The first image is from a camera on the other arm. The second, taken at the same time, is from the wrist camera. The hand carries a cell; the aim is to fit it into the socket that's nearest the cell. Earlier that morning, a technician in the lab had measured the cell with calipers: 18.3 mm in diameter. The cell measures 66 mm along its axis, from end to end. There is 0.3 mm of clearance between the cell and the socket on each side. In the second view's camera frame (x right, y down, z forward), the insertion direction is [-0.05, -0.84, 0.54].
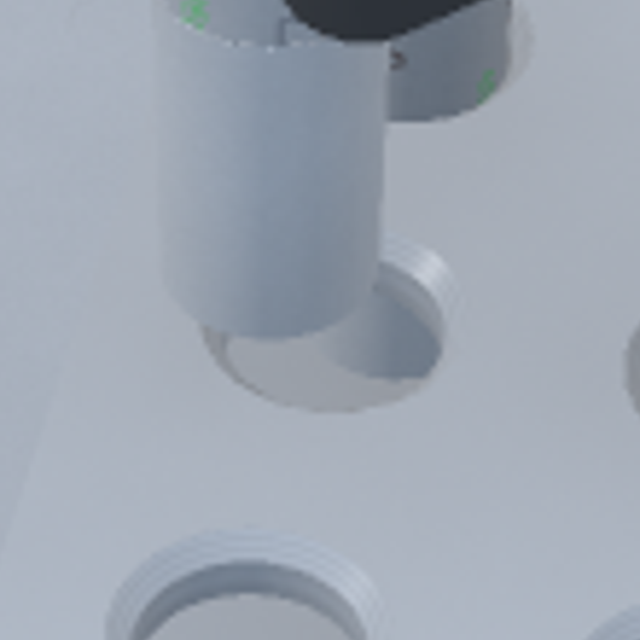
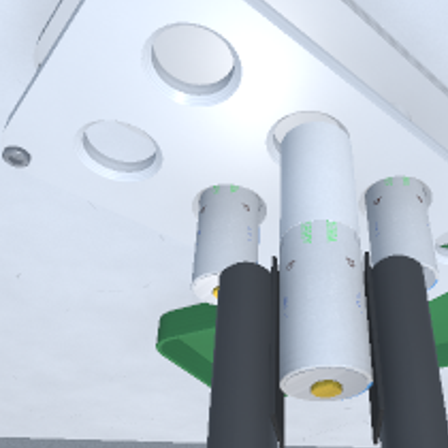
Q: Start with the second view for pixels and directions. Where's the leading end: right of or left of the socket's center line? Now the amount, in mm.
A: right, 2.0 mm
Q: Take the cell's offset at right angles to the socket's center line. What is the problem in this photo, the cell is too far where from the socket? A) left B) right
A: B
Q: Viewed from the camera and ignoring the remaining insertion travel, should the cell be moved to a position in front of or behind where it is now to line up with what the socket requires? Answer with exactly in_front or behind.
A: behind
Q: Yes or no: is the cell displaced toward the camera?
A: Yes
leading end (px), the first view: (269, 264)
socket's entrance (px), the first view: (334, 314)
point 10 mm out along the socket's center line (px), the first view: (336, 227)
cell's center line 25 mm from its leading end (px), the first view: (271, 27)
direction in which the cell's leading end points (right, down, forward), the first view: [0.03, 0.59, 0.80]
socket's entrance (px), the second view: (308, 144)
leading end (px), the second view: (316, 148)
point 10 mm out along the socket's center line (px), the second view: (309, 171)
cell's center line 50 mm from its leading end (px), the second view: (323, 318)
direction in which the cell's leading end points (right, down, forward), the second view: [-0.05, -0.84, 0.54]
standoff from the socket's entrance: 7.0 mm
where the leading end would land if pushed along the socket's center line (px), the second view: (315, 129)
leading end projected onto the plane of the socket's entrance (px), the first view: (268, 324)
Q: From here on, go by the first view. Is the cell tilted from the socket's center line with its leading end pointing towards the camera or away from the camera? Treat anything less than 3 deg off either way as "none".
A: none
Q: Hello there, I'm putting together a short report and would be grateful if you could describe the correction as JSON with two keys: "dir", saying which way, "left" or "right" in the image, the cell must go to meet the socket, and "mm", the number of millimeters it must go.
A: {"dir": "right", "mm": 5.5}
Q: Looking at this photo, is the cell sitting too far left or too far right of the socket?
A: It's sitting too far left.
